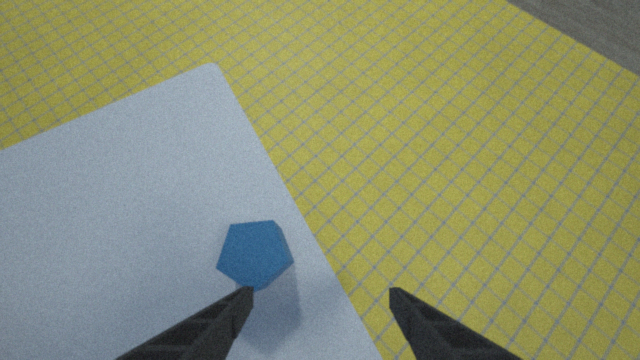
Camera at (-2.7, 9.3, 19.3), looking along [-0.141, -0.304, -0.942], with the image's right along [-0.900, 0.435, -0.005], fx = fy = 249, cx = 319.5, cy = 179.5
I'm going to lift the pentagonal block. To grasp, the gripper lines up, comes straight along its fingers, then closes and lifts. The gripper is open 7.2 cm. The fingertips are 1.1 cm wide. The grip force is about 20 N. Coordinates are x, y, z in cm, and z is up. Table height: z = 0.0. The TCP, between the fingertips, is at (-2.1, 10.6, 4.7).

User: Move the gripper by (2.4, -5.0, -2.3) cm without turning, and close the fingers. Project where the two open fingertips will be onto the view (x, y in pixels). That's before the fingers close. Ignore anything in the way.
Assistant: (203, 235) and (310, 236)

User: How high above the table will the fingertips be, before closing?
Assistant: 2.5 cm

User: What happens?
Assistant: It's held firmly, and lifts cleanly.

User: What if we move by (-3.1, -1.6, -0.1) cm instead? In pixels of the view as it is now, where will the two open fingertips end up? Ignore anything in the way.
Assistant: (295, 243) and (420, 244)
